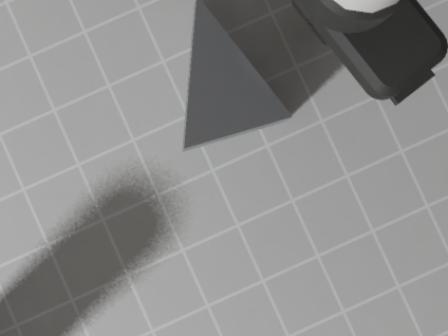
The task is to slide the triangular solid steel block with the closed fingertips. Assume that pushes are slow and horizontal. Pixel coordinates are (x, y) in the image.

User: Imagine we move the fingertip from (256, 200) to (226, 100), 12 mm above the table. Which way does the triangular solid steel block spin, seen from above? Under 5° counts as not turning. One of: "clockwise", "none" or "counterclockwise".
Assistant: none

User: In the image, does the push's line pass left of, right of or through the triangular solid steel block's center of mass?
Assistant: Through it

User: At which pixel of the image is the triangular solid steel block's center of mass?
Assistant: (222, 89)

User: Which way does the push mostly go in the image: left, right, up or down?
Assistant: up
